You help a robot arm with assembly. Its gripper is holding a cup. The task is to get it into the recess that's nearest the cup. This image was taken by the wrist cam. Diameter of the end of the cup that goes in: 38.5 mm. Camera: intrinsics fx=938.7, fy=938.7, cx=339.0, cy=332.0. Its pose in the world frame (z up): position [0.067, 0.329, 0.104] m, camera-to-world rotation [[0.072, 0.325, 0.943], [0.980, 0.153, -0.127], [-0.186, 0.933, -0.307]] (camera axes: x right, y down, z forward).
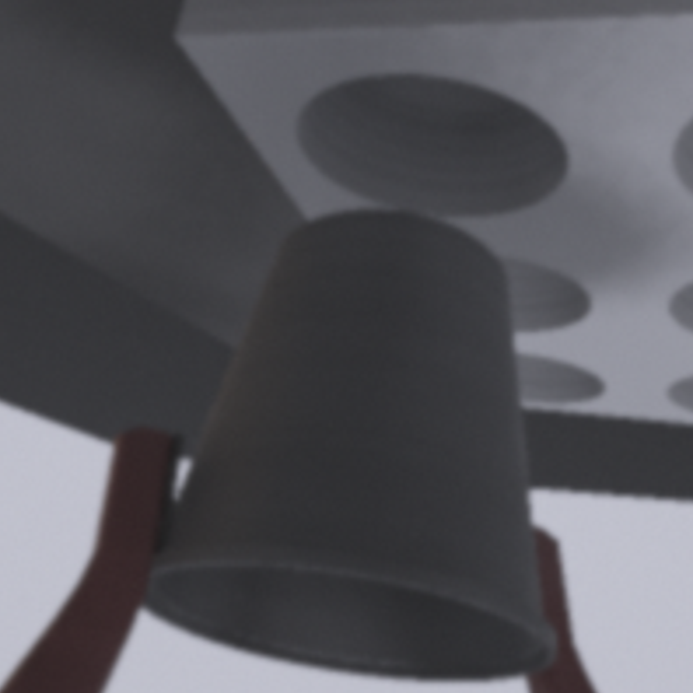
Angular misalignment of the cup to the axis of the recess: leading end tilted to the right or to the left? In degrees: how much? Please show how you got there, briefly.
Leading end at (390, 282)
50 mm back along its center line: (346, 583)
If it were straight, that would be at (332, 593)
The difference has a component of 11.7 px to the right
At about 7.03 px/mm, that's 11.7 / 7.03 = 1.7 mm
Its back end leans asin(1.7 / 50) = 2° that way, so its leading end points to the left
So: Left, 2°
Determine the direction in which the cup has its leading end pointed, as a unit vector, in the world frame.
[0.21, -0.05, -0.98]
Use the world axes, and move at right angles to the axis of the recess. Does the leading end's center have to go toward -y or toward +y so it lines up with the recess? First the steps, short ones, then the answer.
Move to the right ≈ 2.6 mm, along [0.08, 1.00, 0.00]
Move away from the viewer ≈ -5.9 mm, along [1.00, -0.08, 0.00]
y: 2.6 × 1.0 + -5.9 × -0.08 = 3.1 mm
So: +y
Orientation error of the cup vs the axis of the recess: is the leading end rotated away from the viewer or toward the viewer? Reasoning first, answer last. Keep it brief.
If it were straight, the cup would be seen about 69° from end-on
It's seen about 56° from end-on
Its back end leans 69 - 56 = 13° toward the viewer, so its leading end points away from the viewer
So: Away
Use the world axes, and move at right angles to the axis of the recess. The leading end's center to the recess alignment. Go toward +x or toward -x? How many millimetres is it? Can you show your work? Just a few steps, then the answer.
Move to the right ≈ 2.6 mm, along [0.08, 1.00, 0.00]
Move away from the viewer ≈ -5.9 mm, along [1.00, -0.08, 0.00]
x: 2.6 × 0.08 + -5.9 × 1.0 = -5.7 mm
So: -x, 5.7 mm
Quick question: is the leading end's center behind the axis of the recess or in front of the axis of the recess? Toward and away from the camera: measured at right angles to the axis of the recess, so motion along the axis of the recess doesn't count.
Behind
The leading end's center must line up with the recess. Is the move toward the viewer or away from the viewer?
Toward
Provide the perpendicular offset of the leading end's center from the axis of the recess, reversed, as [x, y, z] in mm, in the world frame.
[-5.7, 3.0, 0.0]
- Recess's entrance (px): (429, 154)
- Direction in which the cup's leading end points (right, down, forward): [0.15, -0.85, 0.50]
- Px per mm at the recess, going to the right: 6.1
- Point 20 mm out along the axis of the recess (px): (409, 265)
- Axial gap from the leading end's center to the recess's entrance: 21.1 mm
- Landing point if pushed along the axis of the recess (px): (411, 169)
